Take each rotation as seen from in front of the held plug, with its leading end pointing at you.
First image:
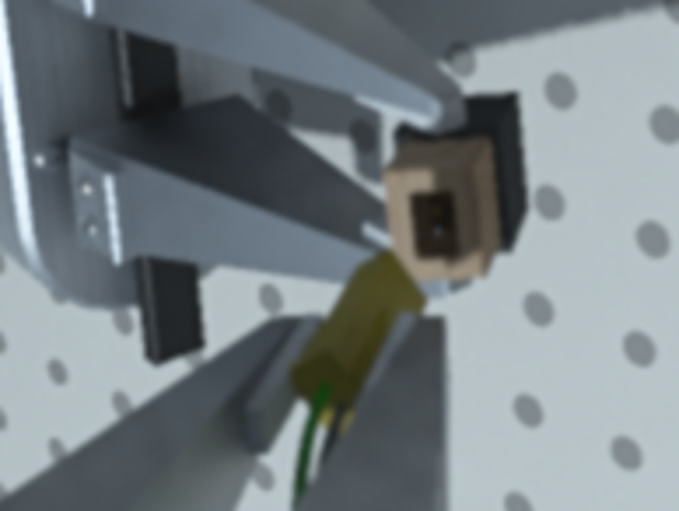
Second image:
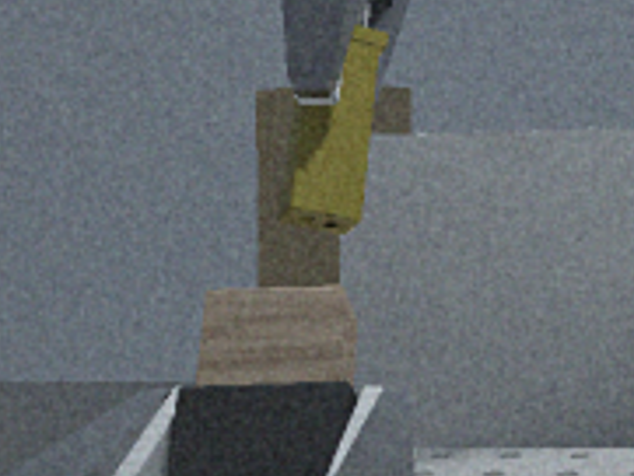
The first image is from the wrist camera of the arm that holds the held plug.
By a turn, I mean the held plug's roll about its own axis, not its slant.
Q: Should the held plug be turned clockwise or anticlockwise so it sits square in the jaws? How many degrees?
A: 32° anticlockwise

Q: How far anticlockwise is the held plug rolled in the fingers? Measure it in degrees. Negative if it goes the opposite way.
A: -32

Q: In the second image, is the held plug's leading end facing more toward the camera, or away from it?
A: toward
